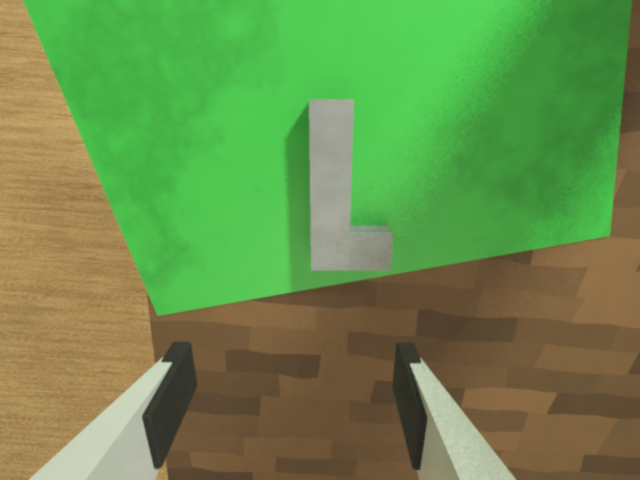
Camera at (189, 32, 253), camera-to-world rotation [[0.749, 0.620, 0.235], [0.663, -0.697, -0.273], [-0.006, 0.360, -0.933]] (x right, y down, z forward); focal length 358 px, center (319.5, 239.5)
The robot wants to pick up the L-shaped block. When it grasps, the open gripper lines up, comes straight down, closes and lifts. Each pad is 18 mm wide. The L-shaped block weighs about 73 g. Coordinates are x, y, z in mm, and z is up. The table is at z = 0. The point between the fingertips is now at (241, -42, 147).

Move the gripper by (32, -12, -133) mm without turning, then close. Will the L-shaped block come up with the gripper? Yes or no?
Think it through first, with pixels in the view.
Open fingertips: (280, 274) and (378, 275)
Their height above the table: 14 mm
Way in: a finger hits the L-shaped block at (389, 270).
Answer: No
